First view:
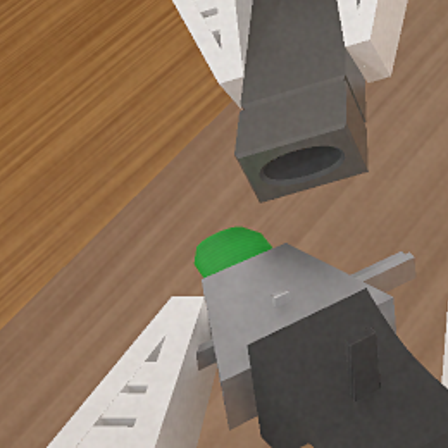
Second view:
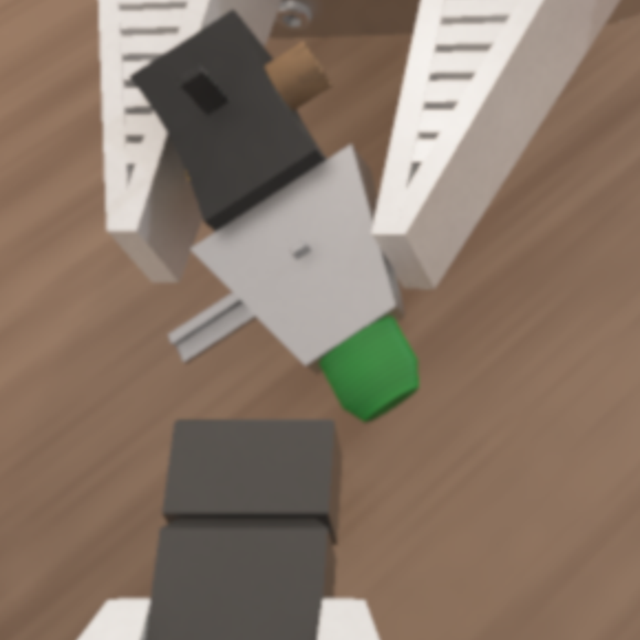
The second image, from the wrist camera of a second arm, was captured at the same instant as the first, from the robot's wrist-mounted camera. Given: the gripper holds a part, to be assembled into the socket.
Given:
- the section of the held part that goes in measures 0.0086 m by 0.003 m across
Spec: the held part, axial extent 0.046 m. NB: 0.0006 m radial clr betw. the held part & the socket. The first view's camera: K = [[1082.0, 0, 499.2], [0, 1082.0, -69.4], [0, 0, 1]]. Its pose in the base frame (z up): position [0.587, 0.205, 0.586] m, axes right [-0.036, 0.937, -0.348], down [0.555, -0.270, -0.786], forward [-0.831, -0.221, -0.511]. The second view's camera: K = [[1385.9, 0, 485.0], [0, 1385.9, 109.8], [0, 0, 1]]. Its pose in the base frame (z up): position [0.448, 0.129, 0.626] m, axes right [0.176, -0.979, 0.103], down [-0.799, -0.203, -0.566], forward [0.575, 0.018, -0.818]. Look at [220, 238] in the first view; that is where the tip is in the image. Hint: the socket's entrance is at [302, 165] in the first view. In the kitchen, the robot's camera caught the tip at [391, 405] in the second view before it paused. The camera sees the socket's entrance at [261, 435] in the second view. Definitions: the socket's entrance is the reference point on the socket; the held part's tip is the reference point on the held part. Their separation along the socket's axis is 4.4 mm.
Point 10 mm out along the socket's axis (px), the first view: [300, 225]
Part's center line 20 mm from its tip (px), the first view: [293, 334]
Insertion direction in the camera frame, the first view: [-0.13, -0.50, 0.86]
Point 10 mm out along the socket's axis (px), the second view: [270, 334]
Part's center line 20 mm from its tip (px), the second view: [302, 244]
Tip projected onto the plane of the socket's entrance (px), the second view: [390, 449]
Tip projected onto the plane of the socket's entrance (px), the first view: [223, 212]
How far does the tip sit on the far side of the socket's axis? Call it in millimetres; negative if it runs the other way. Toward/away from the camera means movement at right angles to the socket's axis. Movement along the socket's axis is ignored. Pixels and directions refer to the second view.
+2.3
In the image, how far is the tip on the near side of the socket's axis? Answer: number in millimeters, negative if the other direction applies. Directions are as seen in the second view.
-2.3
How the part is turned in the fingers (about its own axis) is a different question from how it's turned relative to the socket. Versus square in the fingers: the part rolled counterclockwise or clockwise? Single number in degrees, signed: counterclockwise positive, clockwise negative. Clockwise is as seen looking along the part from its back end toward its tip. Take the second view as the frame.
+2
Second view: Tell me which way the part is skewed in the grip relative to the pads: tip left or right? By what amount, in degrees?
37° right
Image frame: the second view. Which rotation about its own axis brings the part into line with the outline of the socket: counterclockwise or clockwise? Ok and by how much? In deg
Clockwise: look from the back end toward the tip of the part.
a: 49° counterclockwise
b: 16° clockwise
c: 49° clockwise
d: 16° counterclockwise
d
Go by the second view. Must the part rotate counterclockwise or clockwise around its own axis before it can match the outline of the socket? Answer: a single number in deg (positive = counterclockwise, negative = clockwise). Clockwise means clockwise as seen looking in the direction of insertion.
+16
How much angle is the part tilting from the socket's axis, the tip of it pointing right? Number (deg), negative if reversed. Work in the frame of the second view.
+29
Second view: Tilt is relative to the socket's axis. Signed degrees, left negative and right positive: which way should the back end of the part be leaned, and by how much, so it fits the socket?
+29°
